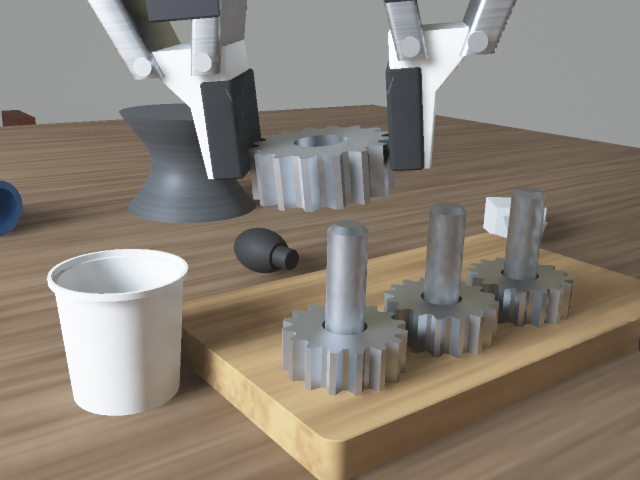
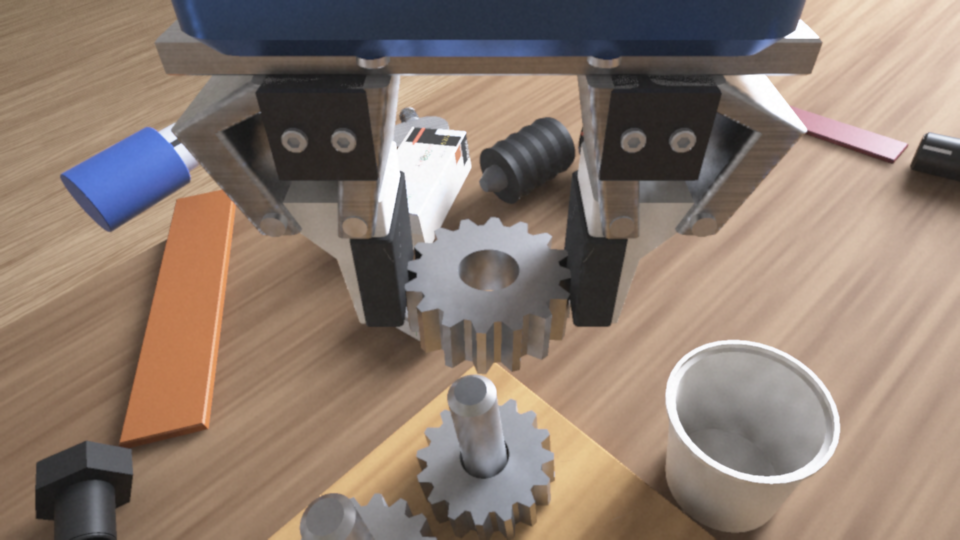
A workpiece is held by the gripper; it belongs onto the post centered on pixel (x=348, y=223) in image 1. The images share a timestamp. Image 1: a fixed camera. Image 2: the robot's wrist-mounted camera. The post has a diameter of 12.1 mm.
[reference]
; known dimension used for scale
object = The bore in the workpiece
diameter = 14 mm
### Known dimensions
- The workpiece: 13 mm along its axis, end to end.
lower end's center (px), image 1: (324, 189)
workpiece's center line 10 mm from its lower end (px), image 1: (321, 152)
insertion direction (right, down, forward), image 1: [-0.02, 0.95, 0.30]
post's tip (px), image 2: (470, 390)
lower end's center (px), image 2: (488, 310)
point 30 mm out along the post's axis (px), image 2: (453, 310)
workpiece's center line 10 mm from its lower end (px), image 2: (488, 280)
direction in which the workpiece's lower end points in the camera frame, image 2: [0.00, 0.74, 0.67]
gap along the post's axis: 13.2 mm
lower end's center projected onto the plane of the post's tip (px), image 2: (493, 343)
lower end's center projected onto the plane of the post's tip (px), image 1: (323, 235)

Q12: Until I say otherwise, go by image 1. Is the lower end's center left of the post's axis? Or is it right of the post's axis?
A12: left

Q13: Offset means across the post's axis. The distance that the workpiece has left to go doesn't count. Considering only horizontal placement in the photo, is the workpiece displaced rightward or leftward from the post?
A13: It's displaced leftward.

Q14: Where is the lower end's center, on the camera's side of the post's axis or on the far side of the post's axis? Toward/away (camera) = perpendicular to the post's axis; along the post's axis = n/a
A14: camera's side

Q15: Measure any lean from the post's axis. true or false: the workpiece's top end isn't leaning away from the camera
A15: true

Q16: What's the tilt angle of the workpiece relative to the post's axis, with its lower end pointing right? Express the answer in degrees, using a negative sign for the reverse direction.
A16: 6

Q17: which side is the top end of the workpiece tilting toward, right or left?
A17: left

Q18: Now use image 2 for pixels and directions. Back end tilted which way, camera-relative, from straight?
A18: Away from the camera.
